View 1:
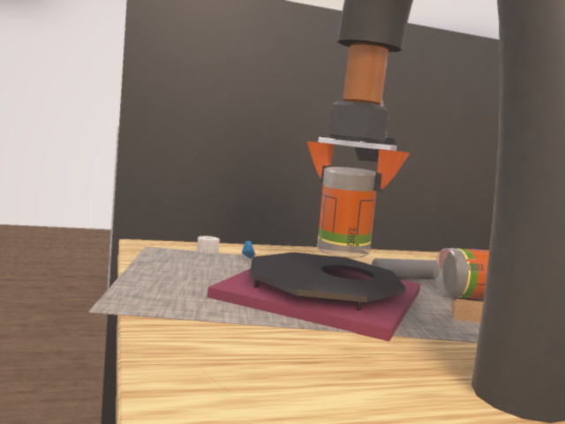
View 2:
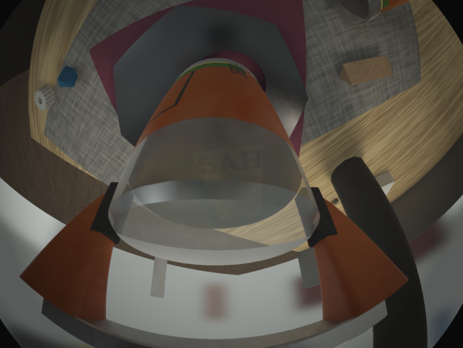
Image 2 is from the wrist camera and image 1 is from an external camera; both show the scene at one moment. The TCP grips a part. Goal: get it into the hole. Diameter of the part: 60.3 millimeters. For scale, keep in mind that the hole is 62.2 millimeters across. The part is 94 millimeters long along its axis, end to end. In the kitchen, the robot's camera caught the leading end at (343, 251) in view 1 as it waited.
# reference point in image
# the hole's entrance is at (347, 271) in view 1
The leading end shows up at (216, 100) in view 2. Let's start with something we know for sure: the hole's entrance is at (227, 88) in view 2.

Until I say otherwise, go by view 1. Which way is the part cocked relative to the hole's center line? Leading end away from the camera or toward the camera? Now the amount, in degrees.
Away, 3 degrees
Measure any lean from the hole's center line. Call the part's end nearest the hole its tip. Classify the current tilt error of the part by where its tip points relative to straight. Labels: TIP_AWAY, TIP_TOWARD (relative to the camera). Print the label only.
TIP_AWAY
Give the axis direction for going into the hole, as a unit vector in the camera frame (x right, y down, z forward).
[-0.10, 0.98, 0.14]
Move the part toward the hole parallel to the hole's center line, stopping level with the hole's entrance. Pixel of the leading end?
(340, 270)
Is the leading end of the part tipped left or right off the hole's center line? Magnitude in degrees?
Right, 1 degree
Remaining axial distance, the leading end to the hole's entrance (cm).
2.35 cm
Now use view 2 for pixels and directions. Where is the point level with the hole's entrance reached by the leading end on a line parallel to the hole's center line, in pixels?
(217, 90)
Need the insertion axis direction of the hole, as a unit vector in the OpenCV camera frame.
[-0.03, -0.72, 0.69]
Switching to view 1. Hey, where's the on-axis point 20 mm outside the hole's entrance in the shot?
(349, 255)
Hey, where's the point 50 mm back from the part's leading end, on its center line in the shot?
(347, 208)
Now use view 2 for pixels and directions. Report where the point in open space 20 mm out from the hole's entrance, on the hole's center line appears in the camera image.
(228, 96)
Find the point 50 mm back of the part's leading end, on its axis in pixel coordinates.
(215, 147)
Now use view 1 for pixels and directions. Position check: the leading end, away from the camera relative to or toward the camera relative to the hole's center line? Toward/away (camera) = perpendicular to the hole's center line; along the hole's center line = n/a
Away
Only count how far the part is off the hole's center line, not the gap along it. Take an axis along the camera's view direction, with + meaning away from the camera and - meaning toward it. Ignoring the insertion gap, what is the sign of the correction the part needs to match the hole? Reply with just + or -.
-
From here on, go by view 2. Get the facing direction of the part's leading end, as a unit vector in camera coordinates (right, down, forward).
[-0.03, -0.76, 0.65]
